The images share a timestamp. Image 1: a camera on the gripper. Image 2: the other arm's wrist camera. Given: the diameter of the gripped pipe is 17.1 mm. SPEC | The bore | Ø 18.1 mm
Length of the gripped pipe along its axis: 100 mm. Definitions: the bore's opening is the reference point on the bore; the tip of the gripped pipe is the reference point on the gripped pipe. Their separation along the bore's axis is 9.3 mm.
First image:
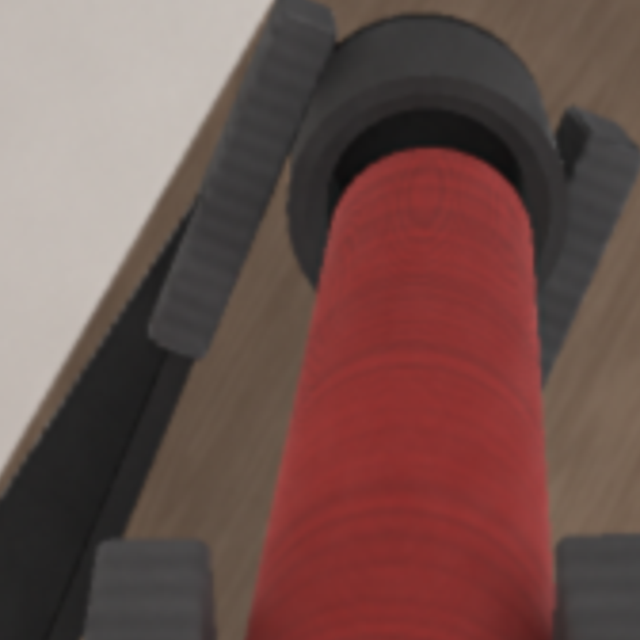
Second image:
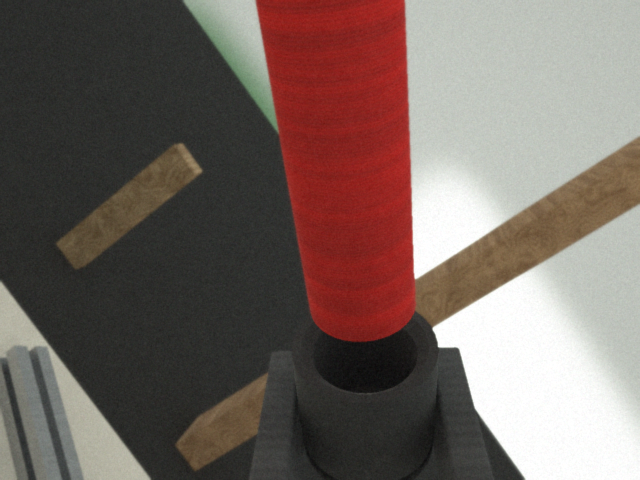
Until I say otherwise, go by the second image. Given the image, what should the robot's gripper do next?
Tilt the gripped pipe's back end 3° to the right, pivoting on its tip. Then slide it straight in.
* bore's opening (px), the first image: [427, 211]
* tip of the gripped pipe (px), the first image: [430, 245]
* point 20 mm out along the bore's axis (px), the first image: [434, 289]
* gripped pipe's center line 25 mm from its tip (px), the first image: [422, 354]
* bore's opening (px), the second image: [364, 344]
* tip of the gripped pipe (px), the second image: [362, 303]
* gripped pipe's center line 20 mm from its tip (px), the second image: [351, 198]
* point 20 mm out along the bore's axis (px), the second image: [360, 249]
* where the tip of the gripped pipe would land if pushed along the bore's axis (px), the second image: [364, 344]
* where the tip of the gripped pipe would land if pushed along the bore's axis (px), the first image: [427, 211]
